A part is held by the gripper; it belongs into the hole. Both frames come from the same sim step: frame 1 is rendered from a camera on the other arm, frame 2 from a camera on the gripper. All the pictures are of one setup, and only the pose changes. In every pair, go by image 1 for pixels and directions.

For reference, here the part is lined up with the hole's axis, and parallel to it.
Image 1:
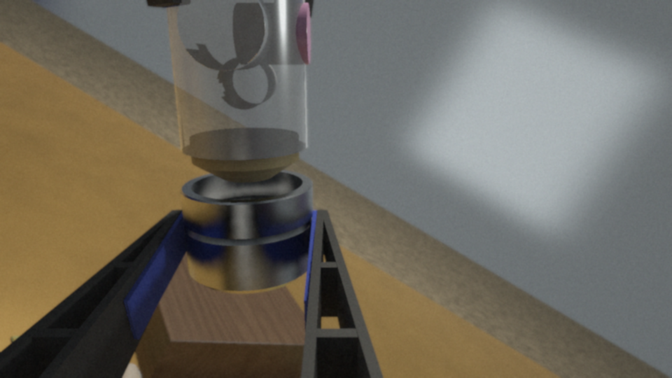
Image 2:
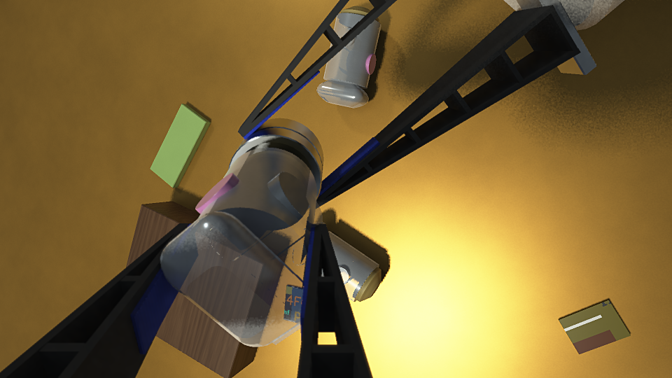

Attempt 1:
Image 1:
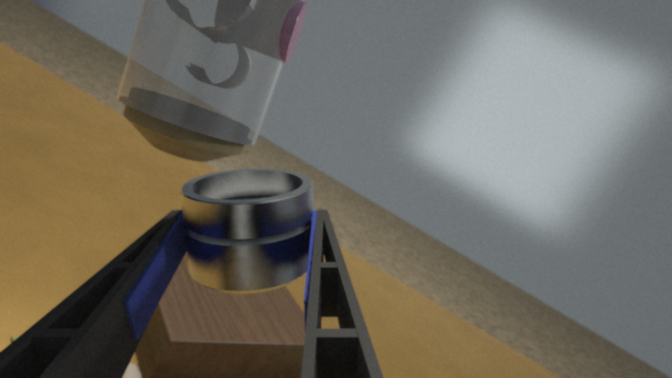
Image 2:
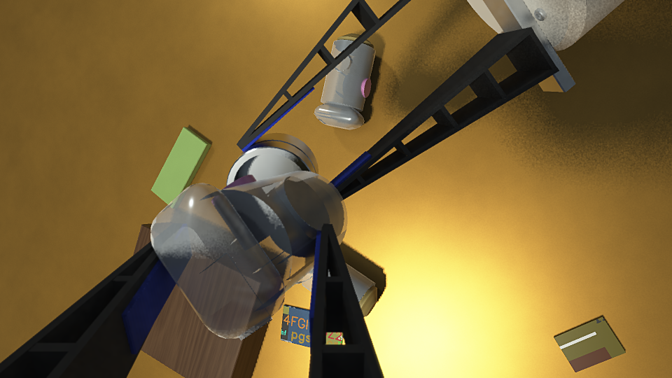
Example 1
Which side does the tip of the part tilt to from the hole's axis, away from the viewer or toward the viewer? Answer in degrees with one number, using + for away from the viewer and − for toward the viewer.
-1

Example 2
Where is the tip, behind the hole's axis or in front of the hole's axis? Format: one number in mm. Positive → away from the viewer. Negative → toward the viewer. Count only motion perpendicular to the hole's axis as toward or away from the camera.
-5

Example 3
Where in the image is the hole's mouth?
[248, 183]

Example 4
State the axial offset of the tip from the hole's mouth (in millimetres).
10 mm

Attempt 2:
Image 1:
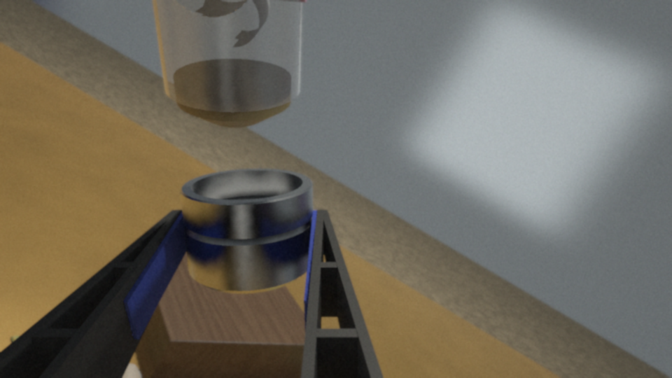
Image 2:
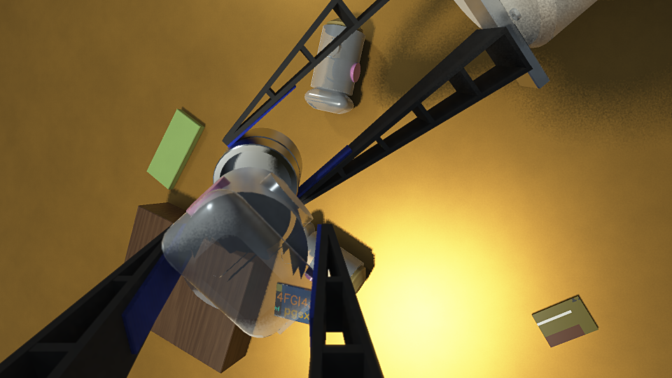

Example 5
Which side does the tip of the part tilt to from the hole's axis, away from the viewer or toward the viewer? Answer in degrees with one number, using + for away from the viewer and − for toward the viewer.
16

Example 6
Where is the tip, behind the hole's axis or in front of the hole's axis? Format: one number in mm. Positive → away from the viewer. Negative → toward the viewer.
0

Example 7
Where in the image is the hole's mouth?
[248, 183]

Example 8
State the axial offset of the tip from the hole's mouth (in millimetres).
18 mm

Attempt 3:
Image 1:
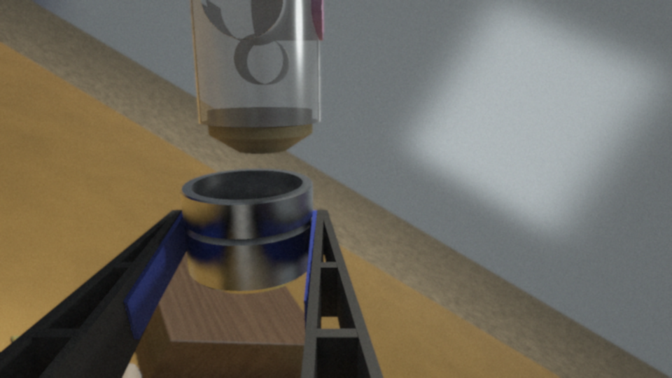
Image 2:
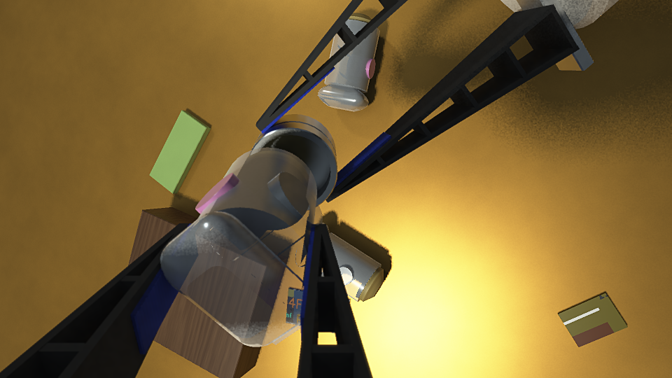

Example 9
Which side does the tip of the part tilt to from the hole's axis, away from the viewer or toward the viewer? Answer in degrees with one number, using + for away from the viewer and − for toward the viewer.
-2

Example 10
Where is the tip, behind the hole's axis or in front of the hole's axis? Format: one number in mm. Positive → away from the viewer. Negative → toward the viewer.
4

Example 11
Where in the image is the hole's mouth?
[248, 183]

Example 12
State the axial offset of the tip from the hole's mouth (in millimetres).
8 mm

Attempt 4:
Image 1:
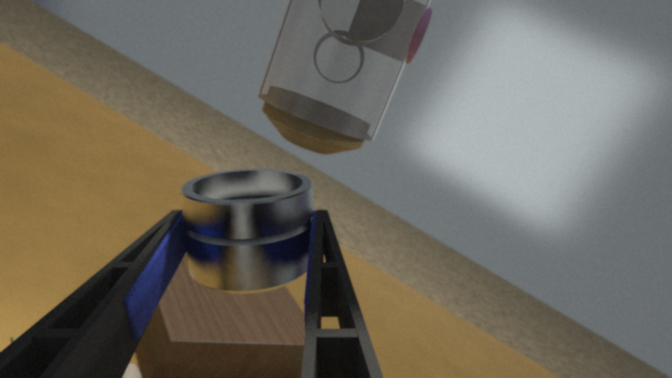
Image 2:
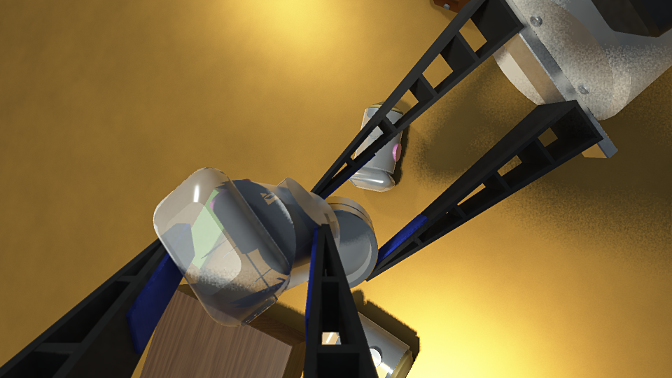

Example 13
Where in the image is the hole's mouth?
[248, 183]

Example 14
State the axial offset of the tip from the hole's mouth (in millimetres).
10 mm

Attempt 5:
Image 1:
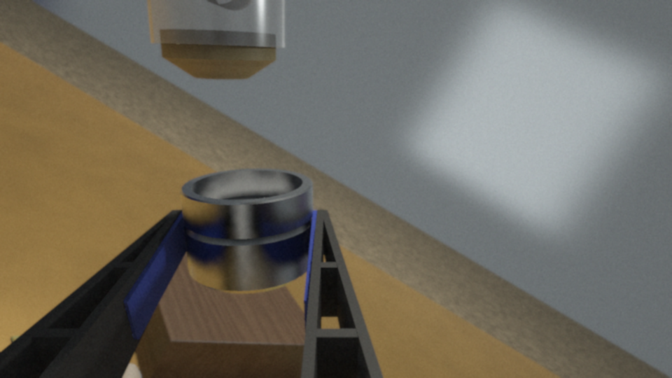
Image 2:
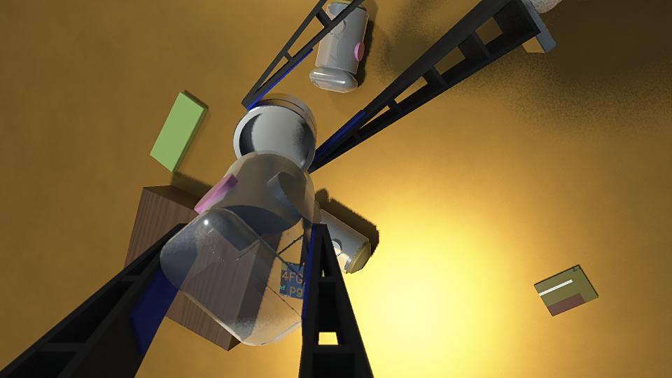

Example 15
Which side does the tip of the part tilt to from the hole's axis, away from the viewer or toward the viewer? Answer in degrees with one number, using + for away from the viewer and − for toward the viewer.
2

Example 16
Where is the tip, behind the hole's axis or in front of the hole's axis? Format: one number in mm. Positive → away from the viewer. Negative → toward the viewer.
4

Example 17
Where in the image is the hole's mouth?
[248, 183]

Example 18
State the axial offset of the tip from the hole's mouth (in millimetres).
27 mm
